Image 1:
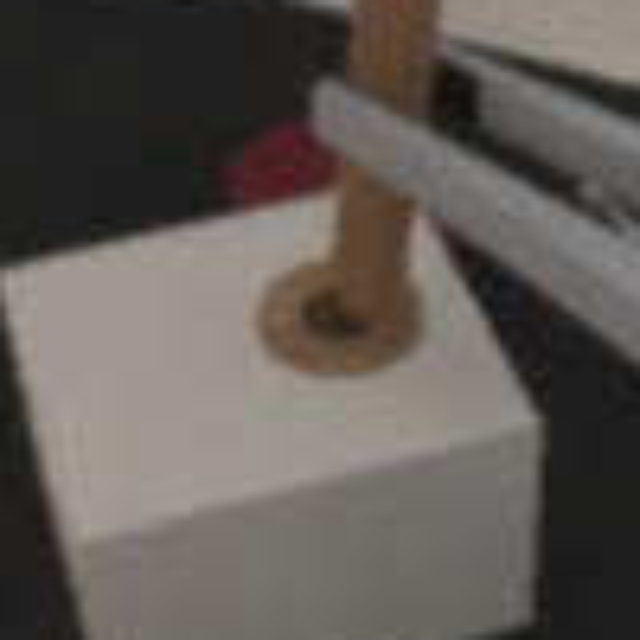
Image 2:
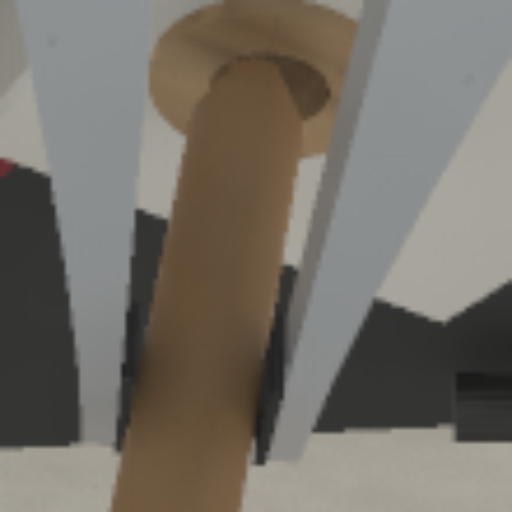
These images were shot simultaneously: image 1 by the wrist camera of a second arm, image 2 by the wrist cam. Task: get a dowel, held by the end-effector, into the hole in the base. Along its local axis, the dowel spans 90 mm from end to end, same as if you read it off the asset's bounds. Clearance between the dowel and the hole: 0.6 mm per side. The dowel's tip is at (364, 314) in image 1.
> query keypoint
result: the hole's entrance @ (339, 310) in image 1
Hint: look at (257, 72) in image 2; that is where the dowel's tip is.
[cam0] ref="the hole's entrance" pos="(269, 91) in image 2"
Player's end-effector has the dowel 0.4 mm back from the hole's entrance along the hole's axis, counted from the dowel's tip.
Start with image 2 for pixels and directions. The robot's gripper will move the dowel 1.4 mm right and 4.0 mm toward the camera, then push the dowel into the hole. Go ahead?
No. That move goes the wrong way. Swing the dowel's rear end 6° right and 4° away from the camera, pivoting on its leading end. Shift the dowel 1.4 mm right and 4.0 mm away from the camera. Then guide it straight in.
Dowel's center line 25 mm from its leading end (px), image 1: (377, 188)
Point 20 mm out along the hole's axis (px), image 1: (334, 213)
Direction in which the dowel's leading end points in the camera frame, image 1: [-0.11, 0.72, 0.68]
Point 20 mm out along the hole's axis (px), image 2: (260, 244)
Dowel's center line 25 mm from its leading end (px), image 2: (222, 257)
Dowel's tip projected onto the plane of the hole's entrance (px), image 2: (257, 69)
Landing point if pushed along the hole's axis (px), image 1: (364, 316)
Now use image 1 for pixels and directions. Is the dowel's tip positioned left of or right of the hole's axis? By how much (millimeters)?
3.9 mm right
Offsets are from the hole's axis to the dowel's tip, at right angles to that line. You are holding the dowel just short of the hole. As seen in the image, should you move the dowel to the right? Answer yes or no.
No
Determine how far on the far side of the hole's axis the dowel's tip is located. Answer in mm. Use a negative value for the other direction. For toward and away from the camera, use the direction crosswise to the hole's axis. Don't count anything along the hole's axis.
-1.7
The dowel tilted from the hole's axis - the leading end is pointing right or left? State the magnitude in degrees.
7° left
